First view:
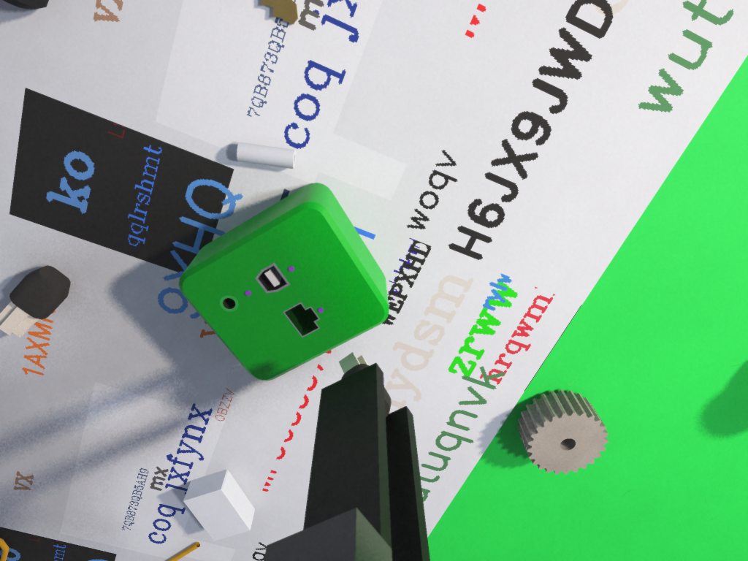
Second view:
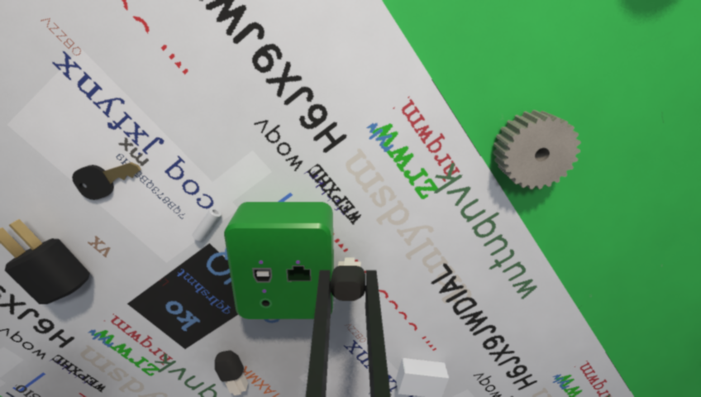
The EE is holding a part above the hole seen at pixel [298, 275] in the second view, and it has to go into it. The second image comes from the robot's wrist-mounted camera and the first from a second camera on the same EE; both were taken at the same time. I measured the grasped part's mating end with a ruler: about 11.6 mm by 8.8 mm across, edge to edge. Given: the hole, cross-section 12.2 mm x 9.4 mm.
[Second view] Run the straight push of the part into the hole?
Not yet. Swing the part's tail end 4° right and 16° farther from the camera, pivoting on its tip. Shift the part 27 mm left and 9 mm farther from the camera. Then push it straight in.
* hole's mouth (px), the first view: (301, 320)
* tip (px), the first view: (353, 367)
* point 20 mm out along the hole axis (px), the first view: (295, 349)
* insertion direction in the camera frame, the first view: [-0.03, -0.43, 0.90]
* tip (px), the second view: (349, 267)
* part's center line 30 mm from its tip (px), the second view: (347, 289)
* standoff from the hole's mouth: 2 mm
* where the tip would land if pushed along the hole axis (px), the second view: (349, 265)
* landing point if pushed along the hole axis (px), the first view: (353, 364)
